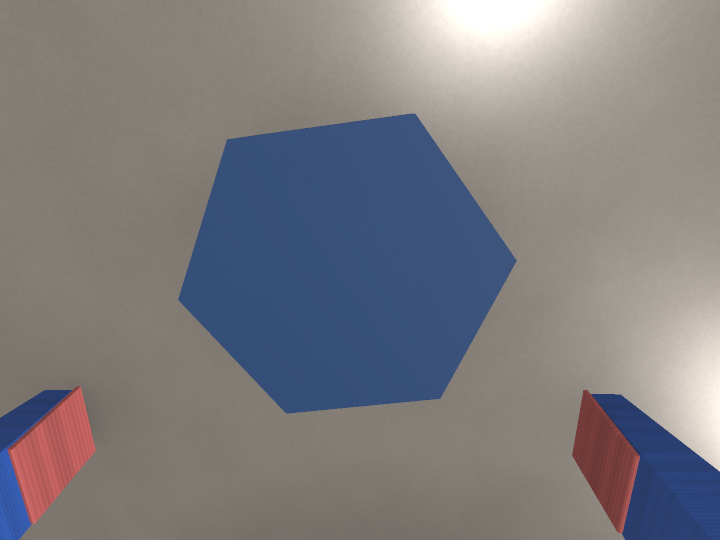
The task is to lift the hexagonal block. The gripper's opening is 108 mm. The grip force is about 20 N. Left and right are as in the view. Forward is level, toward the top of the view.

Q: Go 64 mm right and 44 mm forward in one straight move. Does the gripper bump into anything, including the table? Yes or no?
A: Yes
